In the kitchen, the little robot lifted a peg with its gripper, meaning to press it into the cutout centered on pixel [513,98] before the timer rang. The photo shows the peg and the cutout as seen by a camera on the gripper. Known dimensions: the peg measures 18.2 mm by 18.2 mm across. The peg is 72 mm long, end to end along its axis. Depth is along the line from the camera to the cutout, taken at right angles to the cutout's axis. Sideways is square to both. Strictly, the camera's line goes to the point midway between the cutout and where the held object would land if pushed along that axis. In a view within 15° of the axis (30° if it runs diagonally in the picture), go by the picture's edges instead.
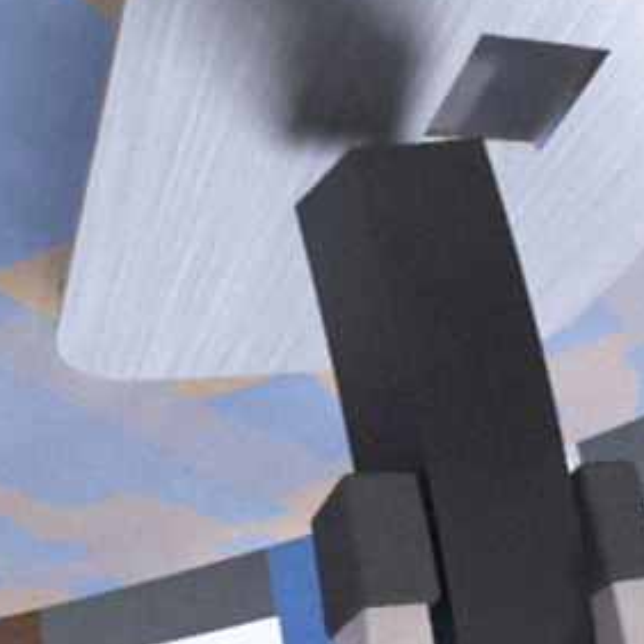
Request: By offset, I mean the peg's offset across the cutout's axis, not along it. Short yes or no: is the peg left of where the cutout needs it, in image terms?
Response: Yes
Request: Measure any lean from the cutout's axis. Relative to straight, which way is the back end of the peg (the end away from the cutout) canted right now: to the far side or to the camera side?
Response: Far side
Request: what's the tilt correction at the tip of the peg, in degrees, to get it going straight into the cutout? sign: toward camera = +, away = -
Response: -17°
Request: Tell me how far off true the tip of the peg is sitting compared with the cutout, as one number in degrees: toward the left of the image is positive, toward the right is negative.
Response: -5°
